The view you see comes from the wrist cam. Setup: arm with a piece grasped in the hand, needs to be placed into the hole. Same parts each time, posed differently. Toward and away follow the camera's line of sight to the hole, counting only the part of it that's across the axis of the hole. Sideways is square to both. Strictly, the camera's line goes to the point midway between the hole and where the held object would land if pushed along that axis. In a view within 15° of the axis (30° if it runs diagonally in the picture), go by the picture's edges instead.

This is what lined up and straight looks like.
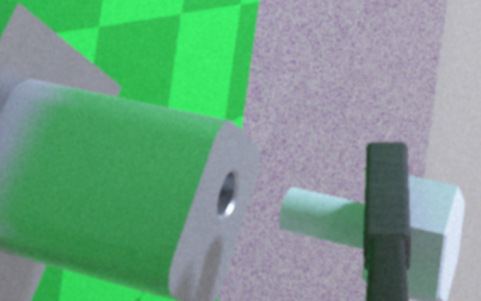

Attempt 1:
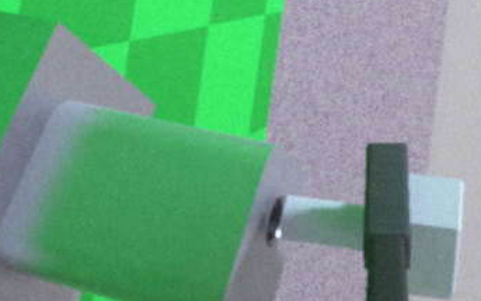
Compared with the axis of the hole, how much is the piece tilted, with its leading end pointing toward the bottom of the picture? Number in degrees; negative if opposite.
5

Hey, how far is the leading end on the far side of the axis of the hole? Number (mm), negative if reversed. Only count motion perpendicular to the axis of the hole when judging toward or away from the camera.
-1.0

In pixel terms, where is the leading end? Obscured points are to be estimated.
[285, 217]

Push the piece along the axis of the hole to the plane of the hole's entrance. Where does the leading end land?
[276, 215]

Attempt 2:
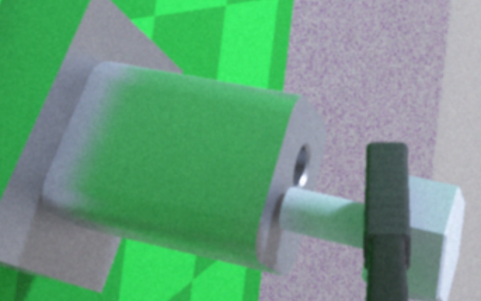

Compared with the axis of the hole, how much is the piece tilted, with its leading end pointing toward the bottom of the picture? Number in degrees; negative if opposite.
-1

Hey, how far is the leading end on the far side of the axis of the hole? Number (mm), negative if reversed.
-7.3

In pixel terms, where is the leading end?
[287, 208]

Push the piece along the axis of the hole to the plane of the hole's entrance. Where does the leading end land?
[280, 206]

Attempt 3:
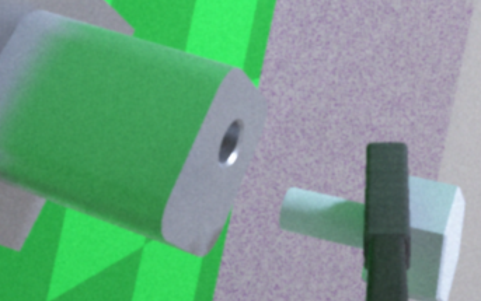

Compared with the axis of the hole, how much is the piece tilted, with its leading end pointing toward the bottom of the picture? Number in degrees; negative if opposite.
5

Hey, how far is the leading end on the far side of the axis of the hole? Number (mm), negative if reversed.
8.5

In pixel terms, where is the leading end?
[287, 208]

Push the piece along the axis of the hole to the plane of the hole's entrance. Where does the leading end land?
[233, 189]

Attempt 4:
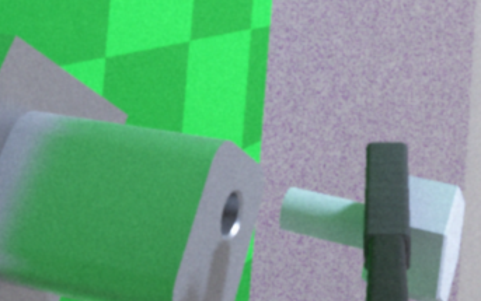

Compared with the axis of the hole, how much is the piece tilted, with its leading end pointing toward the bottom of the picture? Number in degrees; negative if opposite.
-3

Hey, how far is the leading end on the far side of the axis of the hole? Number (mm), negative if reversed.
-1.5

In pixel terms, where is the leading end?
[287, 208]

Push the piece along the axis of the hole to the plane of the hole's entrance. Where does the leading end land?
[232, 198]

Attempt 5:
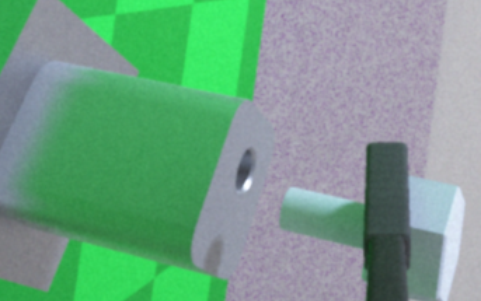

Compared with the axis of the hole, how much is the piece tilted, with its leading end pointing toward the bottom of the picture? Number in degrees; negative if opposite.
0

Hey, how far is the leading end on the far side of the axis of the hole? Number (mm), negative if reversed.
-5.3

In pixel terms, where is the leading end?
[287, 208]

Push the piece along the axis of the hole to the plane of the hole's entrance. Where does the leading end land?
[229, 194]

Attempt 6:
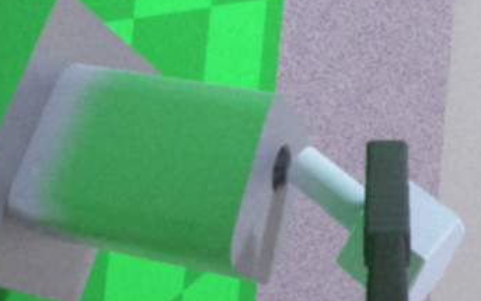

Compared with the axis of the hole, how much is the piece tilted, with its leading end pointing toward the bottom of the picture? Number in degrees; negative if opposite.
-26

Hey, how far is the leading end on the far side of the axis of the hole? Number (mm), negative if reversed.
1.5

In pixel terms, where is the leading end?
[300, 163]

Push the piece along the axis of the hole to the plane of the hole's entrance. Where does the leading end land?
[286, 161]

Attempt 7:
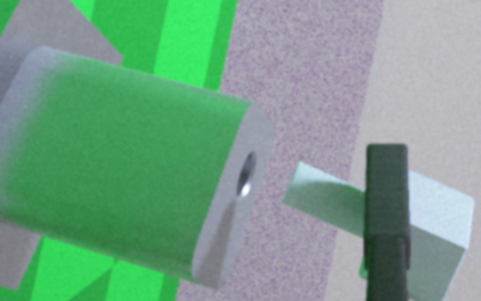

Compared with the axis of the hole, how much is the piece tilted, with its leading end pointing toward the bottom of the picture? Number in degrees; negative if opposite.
-8

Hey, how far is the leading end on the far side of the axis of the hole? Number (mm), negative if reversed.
-4.7

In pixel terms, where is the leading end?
[290, 182]

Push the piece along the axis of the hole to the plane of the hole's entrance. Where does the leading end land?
[241, 168]
